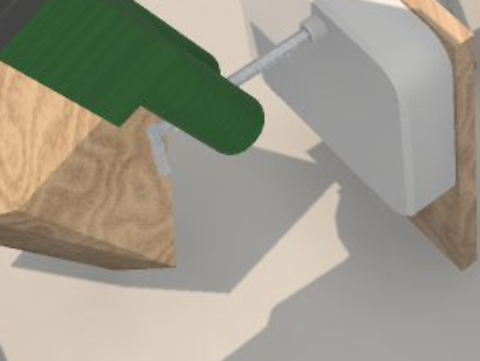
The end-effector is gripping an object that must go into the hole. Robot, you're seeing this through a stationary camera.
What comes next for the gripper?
It's lined up and straight, so slide it straight in.
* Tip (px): (305, 34)
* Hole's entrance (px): (306, 33)
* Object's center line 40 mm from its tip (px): (164, 127)
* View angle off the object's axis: 71 degrees

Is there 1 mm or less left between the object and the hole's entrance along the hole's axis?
Yes
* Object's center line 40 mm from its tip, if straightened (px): (164, 127)
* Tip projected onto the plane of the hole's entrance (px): (306, 34)
